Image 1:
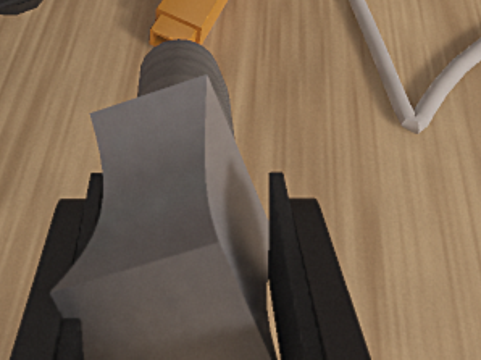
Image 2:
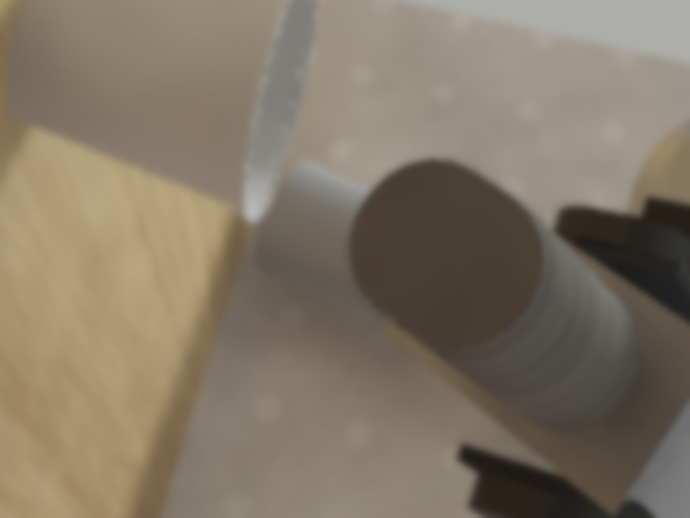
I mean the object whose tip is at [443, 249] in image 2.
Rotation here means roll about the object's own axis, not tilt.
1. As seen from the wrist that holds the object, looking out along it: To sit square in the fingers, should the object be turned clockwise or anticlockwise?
clockwise
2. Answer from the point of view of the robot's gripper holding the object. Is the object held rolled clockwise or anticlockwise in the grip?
anticlockwise
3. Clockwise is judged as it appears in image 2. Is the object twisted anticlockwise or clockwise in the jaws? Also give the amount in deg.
20° clockwise
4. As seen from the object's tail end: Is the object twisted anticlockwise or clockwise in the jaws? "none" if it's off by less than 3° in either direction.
anticlockwise
